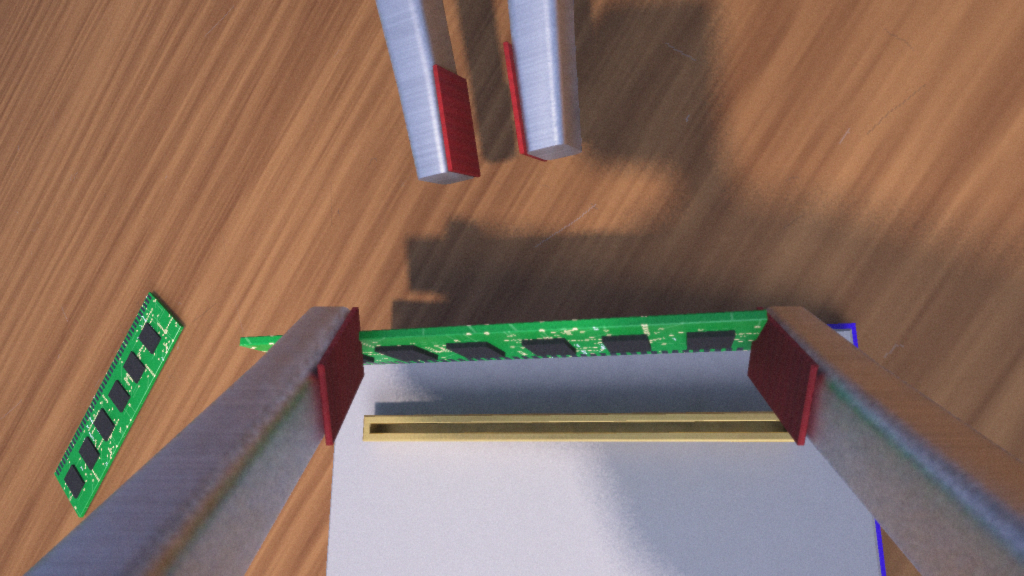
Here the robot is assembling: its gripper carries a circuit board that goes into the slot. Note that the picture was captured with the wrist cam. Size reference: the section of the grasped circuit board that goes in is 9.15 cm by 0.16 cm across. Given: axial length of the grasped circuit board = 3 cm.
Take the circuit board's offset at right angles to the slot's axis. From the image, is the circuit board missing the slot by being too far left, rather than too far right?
Yes

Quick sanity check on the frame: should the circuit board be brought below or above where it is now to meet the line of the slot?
Below
